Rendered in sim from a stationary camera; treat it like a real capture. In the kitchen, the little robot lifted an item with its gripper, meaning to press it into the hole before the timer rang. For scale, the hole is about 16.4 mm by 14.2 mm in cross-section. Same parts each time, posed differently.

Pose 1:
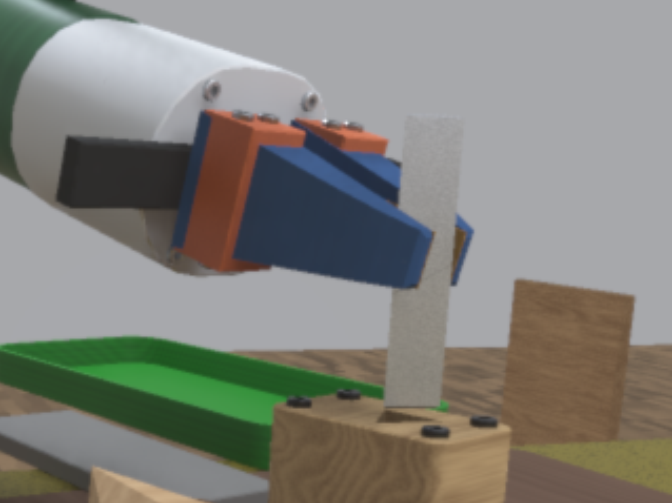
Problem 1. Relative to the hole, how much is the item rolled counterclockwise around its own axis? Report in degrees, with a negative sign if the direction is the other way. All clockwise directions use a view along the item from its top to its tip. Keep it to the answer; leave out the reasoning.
0
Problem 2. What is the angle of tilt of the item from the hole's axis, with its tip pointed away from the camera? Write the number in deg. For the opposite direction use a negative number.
0
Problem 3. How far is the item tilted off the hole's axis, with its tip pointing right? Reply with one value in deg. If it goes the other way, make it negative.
0
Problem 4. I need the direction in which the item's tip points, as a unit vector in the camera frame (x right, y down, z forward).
[-0.03, 0.98, 0.21]
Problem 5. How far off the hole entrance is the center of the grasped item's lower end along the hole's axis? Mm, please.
2.7 mm

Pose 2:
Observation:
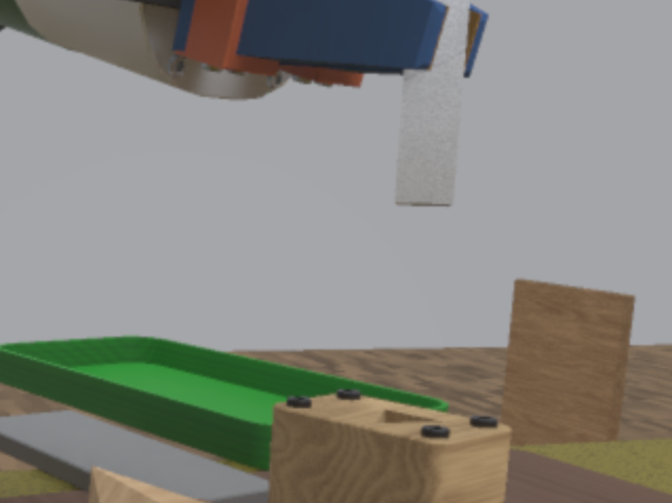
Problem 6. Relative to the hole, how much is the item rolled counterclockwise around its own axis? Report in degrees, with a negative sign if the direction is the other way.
0
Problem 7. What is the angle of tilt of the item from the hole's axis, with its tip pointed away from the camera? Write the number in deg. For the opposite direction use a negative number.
0
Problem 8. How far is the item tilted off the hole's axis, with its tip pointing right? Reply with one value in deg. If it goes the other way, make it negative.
0
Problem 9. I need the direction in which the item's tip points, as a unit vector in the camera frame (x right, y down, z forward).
[-0.03, 0.98, 0.21]
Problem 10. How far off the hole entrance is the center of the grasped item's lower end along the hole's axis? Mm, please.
46.5 mm

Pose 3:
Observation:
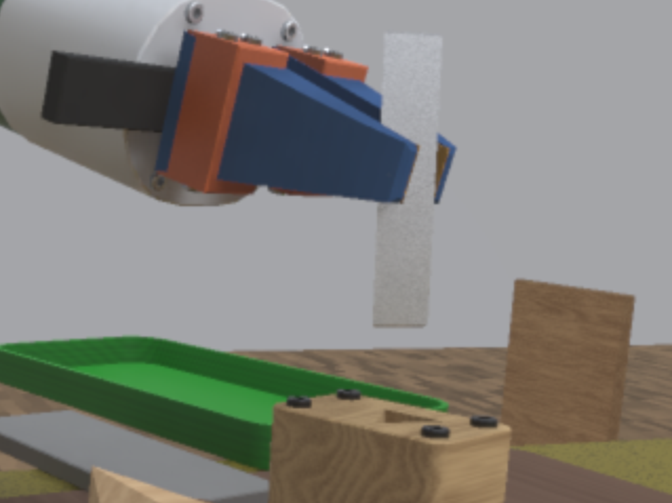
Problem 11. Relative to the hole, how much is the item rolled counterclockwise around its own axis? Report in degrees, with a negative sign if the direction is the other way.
2
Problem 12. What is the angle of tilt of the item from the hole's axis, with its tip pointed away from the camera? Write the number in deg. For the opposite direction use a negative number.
-2
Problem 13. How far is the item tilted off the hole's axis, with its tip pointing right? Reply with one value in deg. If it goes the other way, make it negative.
2
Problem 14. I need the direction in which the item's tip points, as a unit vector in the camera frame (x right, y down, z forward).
[-0.01, 0.98, 0.17]
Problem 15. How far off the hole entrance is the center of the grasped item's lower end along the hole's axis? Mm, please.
19.8 mm

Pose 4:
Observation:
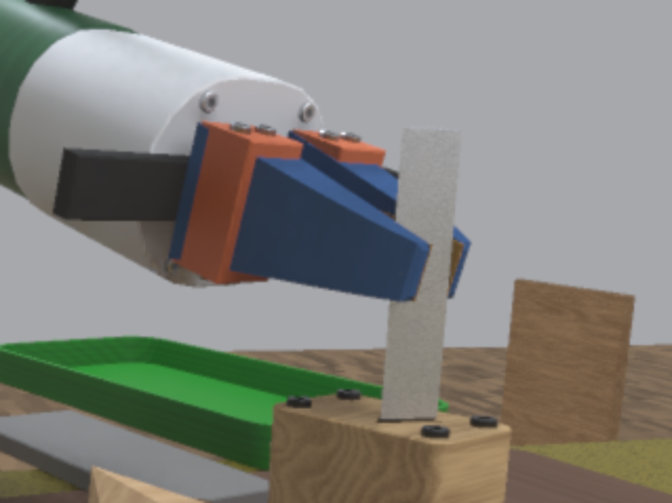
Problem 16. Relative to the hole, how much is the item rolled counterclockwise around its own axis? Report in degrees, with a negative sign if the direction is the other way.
0
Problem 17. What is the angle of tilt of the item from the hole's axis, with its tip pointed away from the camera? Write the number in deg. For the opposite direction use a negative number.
0
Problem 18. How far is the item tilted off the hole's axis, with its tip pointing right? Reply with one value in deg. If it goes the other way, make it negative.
0
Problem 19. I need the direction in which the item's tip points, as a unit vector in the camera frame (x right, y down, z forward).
[-0.03, 0.98, 0.21]
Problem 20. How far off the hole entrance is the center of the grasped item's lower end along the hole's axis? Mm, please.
0.2 mm

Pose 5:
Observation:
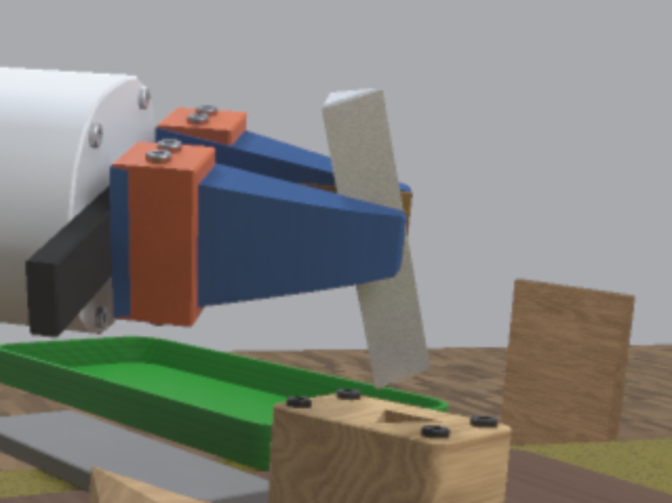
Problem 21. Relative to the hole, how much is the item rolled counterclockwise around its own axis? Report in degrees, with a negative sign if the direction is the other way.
3
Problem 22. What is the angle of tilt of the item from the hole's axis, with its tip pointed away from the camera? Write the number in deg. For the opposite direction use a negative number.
16
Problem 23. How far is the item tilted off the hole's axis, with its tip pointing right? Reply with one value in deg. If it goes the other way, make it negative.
13
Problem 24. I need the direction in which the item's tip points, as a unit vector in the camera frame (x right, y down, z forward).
[0.25, 0.88, 0.41]
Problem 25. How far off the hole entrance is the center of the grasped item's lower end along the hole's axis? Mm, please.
9.2 mm

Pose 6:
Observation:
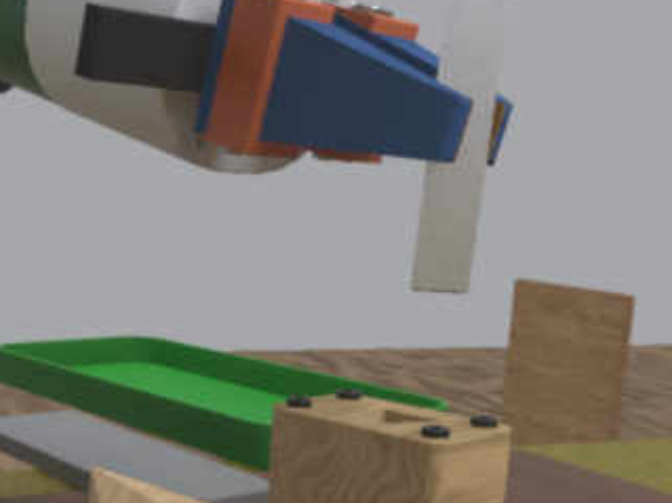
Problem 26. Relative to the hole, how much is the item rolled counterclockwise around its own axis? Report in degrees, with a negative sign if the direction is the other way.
0
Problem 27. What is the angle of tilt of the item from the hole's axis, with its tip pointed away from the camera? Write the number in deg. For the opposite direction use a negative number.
1
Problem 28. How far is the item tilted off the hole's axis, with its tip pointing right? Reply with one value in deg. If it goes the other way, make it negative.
-3
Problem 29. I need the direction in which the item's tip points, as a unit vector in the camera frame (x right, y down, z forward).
[-0.08, 0.97, 0.24]
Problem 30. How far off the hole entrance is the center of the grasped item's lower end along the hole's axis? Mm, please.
28.9 mm

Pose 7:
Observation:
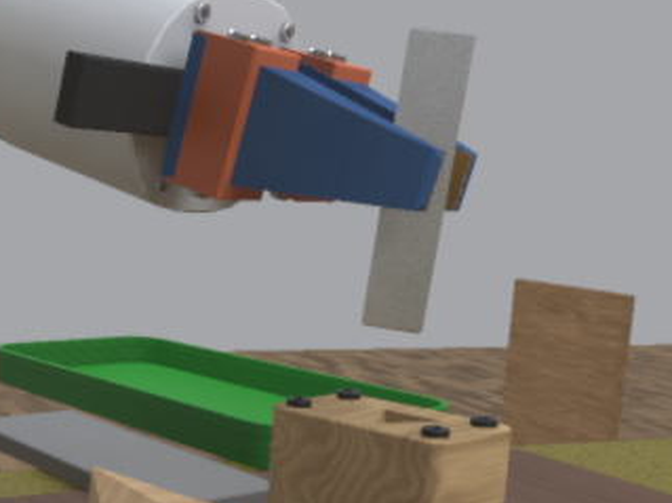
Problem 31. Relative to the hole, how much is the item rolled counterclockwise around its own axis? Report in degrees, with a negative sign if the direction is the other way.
-23
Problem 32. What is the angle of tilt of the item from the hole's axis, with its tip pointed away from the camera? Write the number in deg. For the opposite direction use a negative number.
4
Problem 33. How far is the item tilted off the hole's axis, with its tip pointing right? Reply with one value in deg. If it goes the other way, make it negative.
-5
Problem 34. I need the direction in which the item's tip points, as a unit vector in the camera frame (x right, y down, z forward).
[-0.11, 0.95, 0.29]
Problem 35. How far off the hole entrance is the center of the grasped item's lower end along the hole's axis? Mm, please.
19.9 mm

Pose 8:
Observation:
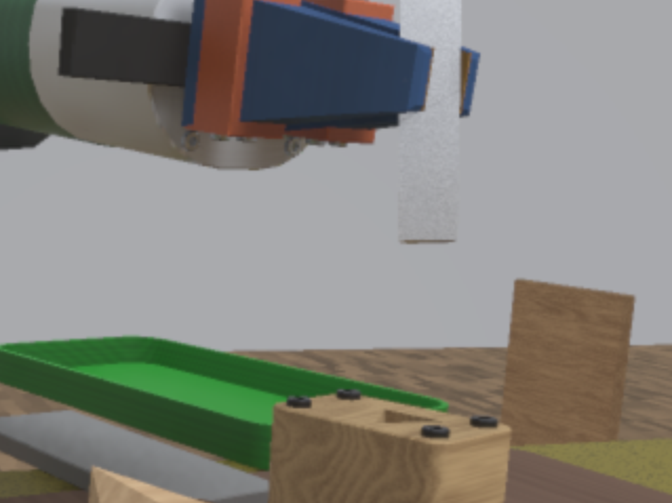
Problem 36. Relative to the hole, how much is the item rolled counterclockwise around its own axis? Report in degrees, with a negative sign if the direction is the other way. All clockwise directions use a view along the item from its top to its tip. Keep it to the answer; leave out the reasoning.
-3
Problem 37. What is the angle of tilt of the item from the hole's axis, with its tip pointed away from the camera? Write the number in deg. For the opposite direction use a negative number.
-3
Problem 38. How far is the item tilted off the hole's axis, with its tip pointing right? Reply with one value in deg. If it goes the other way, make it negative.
4
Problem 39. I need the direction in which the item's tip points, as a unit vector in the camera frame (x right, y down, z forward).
[0.02, 0.99, 0.14]
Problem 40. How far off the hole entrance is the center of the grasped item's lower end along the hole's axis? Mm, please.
38.6 mm
